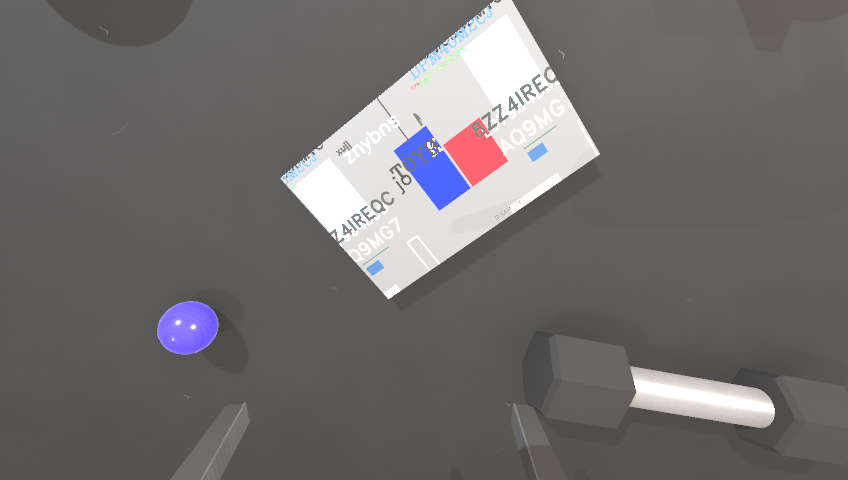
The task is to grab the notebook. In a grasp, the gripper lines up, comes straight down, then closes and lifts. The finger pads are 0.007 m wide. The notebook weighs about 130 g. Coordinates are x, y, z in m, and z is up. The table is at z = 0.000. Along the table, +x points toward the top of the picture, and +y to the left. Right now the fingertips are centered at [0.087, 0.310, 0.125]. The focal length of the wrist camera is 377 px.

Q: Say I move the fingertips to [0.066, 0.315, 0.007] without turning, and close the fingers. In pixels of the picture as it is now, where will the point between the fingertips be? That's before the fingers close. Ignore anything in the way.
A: [391, 288]

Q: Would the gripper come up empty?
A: Yes
